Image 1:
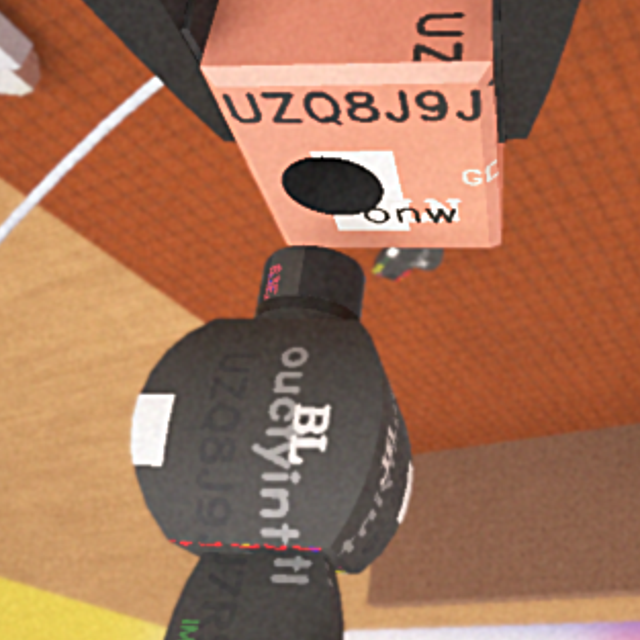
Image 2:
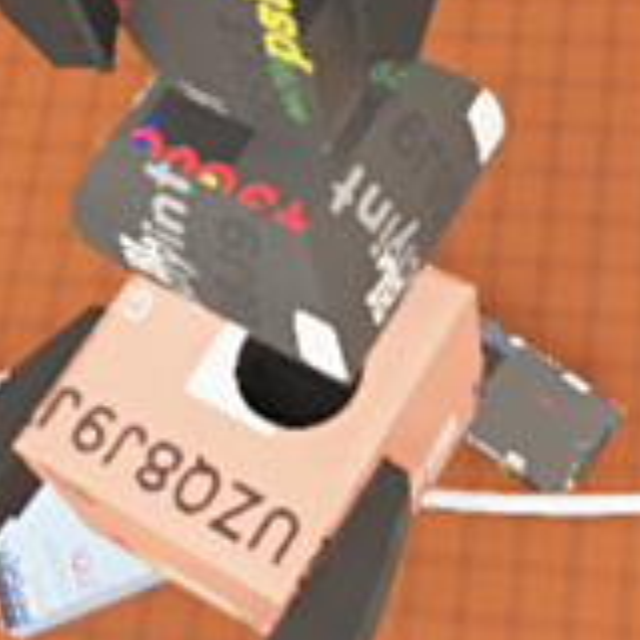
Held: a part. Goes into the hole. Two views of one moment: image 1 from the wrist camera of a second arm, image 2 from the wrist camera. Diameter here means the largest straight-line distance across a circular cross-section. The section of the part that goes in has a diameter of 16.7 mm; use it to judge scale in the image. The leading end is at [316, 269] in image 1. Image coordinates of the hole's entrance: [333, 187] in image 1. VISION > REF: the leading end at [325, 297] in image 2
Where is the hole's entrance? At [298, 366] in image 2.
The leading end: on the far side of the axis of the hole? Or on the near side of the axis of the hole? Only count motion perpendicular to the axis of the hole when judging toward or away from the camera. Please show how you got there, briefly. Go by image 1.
Image 1: leading end at [316, 269], hole at [333, 187]
Image 2: leading end at [325, 297], hole at [298, 366]
Let g be the gap along the axis, d the offset away from image 1's camera, and s the offset to the right in image 1
s ≈ -0.7 mm
In image 1 it looks 13.9 mm out along the axis: 0.83 g + 0.56 d = 13.9
In image 2 it looks 6.0 mm across the axis (right is positive): 0.93 d - 0.37 s = 6.0
Solving: g = 12.6 mm, d = 6.2 mm
Final answer: far side
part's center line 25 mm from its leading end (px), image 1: [293, 414]
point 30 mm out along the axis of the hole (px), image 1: [307, 353]
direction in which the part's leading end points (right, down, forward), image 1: [0.05, -0.86, 0.50]
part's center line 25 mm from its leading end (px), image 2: [296, 200]
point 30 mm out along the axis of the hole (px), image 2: [260, 264]
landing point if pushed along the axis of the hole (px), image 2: [338, 338]
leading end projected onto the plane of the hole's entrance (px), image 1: [326, 206]
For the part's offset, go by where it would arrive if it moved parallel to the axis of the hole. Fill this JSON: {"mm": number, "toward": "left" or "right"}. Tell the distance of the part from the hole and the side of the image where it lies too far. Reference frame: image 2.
{"mm": 5.9, "toward": "right"}
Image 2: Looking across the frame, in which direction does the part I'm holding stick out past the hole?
To the right.
